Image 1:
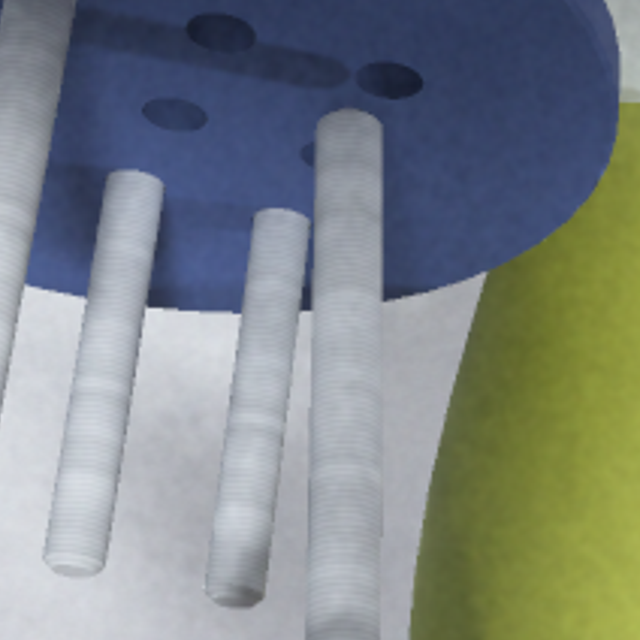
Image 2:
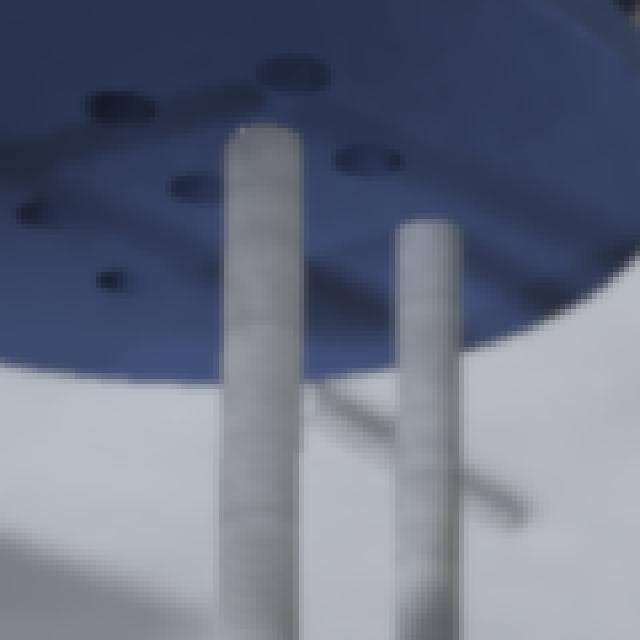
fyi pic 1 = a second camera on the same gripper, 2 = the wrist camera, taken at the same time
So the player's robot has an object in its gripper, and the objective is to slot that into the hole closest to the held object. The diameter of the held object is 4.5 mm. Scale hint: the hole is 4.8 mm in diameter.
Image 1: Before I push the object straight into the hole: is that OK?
No. Swing the object's rear end 5 deg left and 4 deg away from the camera, pivoting on its leading end. Move the object 2.4 mm right. Then slide it straight in.
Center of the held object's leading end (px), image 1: x=349, y=120
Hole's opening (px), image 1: x=388, y=80
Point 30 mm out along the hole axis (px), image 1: x=344, y=490
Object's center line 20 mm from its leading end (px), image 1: x=346, y=383
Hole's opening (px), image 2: x=294, y=75
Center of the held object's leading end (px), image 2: x=264, y=137
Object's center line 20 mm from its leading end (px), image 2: x=260, y=428
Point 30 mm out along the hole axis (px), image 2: x=280, y=544
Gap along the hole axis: 3.4 mm
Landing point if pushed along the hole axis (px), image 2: x=266, y=87
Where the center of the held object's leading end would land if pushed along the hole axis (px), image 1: x=354, y=77
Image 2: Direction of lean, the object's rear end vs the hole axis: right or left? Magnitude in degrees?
Right, 1 deg
